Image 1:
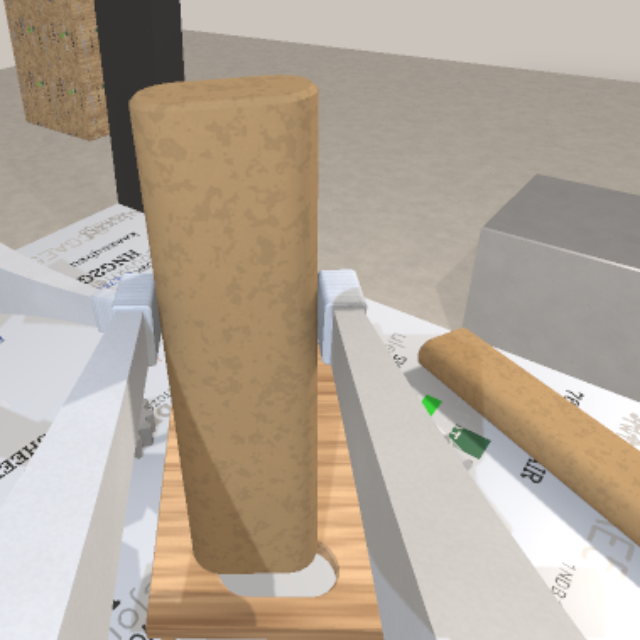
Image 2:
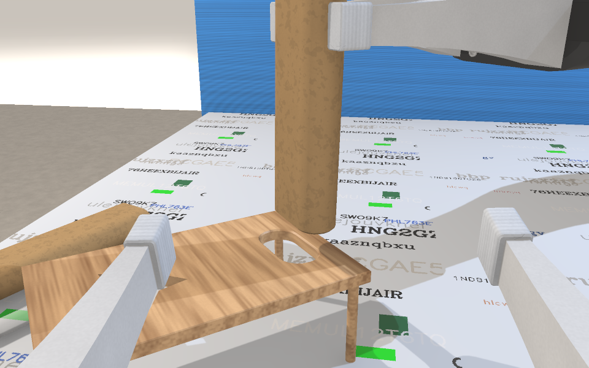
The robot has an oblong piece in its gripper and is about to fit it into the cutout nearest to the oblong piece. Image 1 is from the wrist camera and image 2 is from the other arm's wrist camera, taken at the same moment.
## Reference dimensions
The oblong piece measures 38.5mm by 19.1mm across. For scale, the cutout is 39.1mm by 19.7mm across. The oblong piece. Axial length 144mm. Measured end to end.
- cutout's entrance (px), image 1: (276, 566)
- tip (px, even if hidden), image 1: (254, 546)
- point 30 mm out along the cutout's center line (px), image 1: (277, 504)
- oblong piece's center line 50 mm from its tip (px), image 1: (246, 428)
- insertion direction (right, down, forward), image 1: [0.05, 0.88, 0.47]
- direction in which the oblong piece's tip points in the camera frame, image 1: [0.09, 0.88, 0.47]
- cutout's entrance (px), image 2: (288, 245)
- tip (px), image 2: (304, 218)
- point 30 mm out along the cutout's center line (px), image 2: (287, 188)
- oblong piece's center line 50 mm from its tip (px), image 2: (306, 116)
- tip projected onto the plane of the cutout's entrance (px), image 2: (303, 248)
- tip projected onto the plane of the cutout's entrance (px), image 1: (254, 579)

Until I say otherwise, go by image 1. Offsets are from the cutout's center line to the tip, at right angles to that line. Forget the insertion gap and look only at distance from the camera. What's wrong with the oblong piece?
Too close to the camera.

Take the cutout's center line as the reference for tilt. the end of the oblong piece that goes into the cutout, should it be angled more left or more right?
left

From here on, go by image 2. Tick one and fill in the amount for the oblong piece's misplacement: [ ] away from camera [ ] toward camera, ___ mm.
Toward camera, 4.1 mm

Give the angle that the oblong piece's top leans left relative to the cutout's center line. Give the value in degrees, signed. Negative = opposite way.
-1
